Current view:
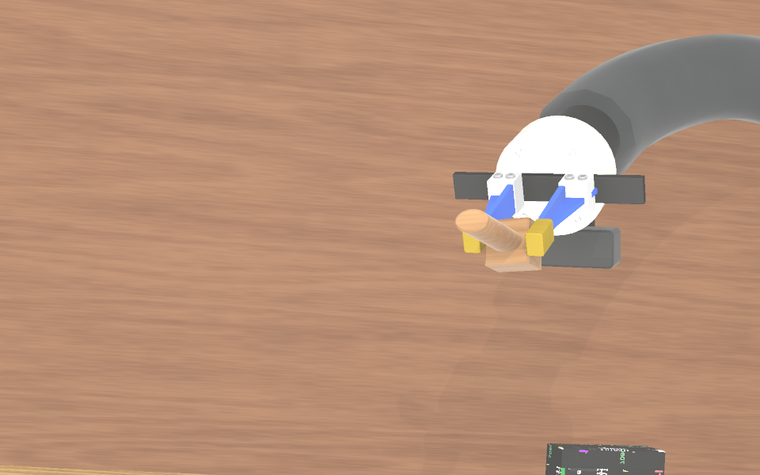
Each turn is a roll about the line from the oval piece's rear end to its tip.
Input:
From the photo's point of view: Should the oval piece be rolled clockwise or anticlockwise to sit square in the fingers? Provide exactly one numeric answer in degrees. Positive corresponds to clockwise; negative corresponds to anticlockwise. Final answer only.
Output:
6

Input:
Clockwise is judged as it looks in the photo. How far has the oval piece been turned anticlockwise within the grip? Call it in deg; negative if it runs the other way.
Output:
6

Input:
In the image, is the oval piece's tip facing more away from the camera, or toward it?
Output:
Toward

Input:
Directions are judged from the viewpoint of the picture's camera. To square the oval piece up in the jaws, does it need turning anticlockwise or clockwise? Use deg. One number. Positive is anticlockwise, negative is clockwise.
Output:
-6

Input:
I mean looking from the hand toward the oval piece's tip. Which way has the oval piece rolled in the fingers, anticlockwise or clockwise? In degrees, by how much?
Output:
6 degrees clockwise
